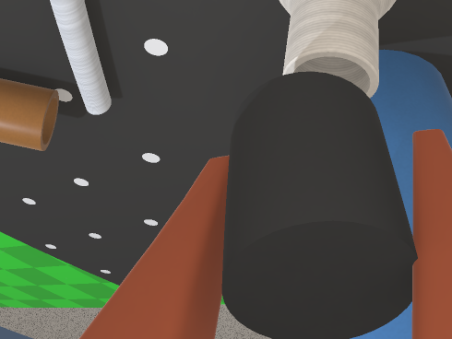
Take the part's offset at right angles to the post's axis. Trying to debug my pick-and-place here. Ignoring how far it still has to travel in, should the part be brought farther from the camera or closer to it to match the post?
Farther
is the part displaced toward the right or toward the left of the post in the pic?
toward the left
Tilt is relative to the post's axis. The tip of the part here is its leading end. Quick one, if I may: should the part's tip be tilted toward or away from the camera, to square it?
Toward
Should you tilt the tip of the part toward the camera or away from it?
toward
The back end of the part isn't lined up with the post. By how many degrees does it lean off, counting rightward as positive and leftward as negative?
+6°
